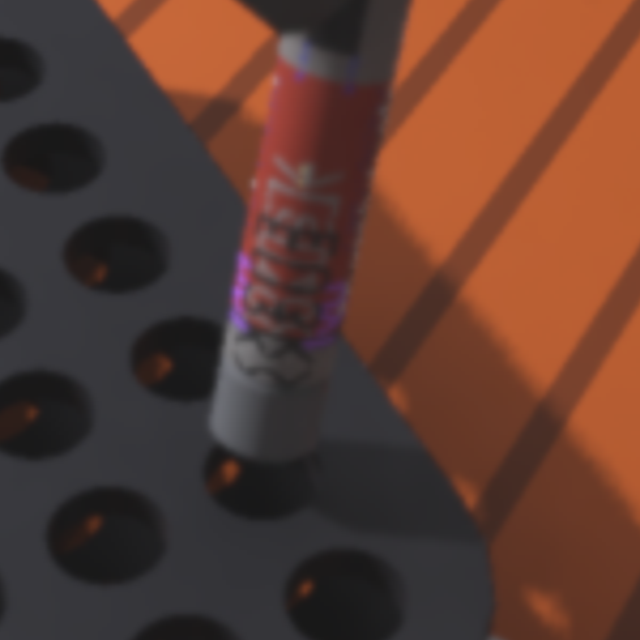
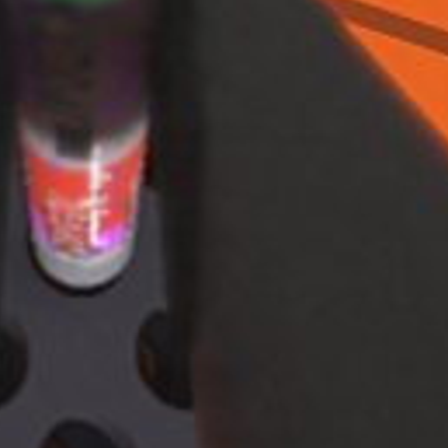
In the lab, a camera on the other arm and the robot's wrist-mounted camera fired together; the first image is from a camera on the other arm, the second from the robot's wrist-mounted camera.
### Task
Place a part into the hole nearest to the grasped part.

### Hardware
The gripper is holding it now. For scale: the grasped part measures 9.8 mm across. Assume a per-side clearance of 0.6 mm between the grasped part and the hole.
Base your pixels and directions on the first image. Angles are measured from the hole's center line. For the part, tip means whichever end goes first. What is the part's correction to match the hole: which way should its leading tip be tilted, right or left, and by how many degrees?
Right, 7 degrees

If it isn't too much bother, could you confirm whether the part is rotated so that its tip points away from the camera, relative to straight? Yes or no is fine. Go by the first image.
No

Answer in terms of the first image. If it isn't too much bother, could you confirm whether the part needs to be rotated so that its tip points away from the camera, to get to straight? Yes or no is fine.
Yes

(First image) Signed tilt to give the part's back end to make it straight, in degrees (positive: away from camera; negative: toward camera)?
-20°

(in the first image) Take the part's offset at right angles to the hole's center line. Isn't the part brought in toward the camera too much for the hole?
No
